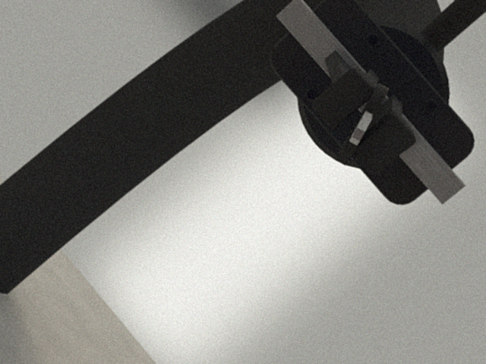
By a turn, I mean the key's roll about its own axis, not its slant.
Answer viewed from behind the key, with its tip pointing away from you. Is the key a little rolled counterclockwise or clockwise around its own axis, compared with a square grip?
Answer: clockwise

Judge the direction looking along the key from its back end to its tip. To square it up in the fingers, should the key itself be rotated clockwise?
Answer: no

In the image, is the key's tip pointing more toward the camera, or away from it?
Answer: toward

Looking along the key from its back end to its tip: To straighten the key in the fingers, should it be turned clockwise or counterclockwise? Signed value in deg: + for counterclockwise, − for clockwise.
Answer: +20

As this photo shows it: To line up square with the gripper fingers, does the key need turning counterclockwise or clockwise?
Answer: clockwise
